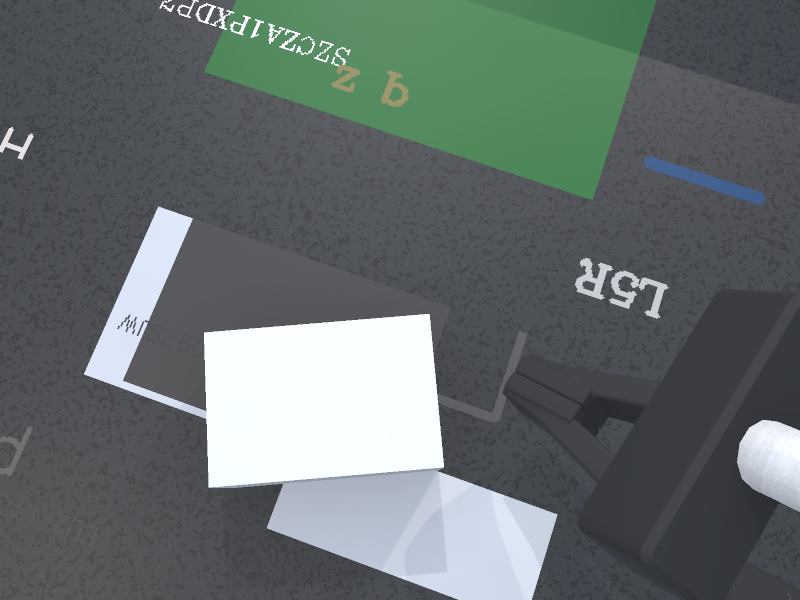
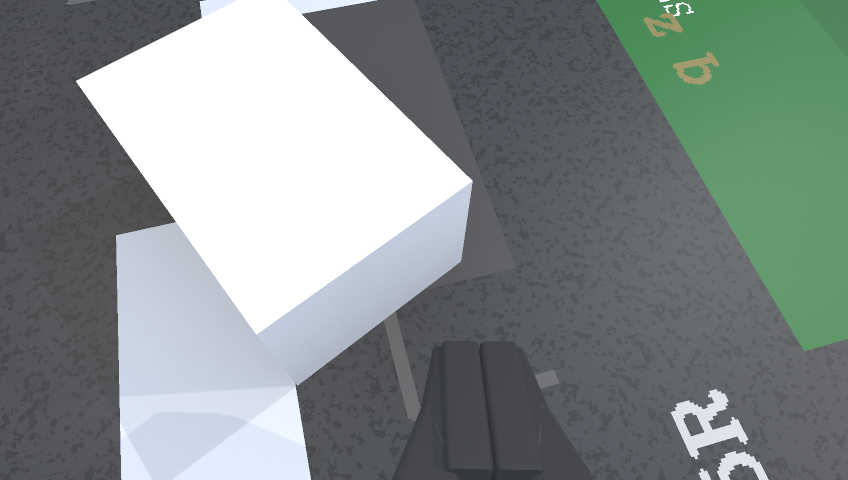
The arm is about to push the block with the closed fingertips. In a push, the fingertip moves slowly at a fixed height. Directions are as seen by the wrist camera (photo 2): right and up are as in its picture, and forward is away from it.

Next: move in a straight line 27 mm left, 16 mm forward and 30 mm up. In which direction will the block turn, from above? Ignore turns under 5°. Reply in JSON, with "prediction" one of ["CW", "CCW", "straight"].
{"prediction": "straight"}
